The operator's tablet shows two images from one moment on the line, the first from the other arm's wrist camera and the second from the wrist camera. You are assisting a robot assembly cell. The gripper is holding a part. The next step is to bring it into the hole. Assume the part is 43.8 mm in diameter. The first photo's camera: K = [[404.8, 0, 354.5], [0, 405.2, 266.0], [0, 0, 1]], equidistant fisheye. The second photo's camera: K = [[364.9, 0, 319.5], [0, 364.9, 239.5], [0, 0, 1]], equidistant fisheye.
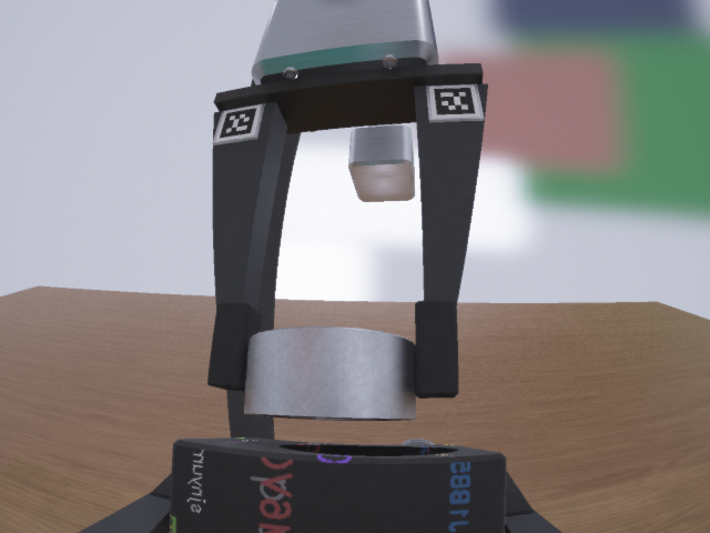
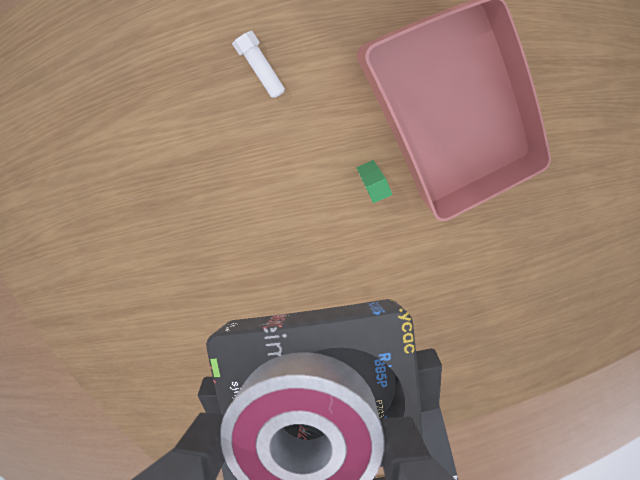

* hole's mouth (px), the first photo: (368, 449)
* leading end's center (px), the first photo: (330, 419)
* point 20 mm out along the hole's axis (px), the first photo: (370, 371)
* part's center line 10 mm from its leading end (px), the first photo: (331, 381)
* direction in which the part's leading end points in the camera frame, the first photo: [-0.02, 0.92, -0.39]
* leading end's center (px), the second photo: (306, 417)
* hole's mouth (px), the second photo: (338, 410)
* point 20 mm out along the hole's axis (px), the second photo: (340, 440)
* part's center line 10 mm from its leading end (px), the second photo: (303, 433)
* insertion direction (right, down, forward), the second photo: [0.03, 0.00, 1.00]
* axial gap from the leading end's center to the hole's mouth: 7.5 mm
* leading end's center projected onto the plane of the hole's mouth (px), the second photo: (307, 407)
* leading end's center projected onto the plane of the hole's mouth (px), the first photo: (328, 447)
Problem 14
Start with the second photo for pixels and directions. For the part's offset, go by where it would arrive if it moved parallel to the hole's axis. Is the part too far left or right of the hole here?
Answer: left
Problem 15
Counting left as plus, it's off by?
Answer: 10.3 mm
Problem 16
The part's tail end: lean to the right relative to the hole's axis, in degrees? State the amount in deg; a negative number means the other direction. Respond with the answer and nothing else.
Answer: -1
